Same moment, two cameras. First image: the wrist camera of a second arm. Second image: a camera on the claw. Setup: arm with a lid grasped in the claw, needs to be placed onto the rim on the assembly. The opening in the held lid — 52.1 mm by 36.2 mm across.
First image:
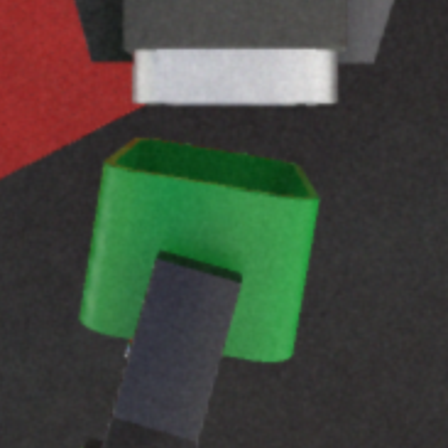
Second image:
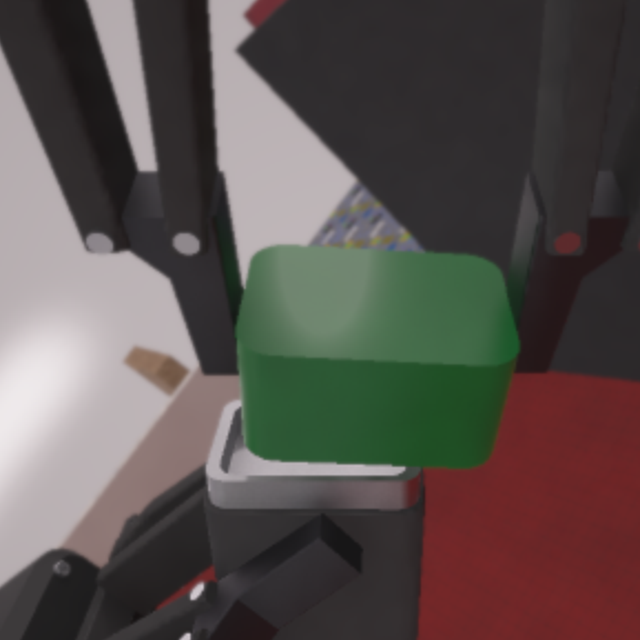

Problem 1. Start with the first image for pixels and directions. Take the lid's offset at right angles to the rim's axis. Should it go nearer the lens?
Yes
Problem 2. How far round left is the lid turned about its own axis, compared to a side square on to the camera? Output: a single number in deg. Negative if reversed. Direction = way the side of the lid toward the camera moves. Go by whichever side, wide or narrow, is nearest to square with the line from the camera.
0
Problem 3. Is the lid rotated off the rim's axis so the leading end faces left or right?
right
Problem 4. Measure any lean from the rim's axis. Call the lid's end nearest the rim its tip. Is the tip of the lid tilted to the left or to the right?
The tip is tilted to the right.
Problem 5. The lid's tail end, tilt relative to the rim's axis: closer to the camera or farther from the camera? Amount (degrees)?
farther, 4°
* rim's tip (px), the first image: (233, 103)
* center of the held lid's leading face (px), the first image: (214, 163)
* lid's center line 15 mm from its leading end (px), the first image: (203, 234)
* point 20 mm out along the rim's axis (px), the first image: (233, 208)
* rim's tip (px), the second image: (316, 437)
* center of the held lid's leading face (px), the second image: (369, 403)
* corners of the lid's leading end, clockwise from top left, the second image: (258, 344), (477, 355), (497, 471), (238, 460)
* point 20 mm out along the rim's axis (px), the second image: (313, 367)
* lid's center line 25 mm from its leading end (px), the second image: (376, 316)
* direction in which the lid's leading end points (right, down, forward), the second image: [-0.07, 0.74, 0.67]
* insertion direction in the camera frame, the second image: [-0.01, 0.84, 0.54]
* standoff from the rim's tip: 12.4 mm
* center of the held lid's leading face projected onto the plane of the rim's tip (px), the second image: (369, 445)
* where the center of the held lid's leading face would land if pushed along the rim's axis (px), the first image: (214, 104)
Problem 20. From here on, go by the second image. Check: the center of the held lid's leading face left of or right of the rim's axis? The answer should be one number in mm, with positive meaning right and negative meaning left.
+12.8
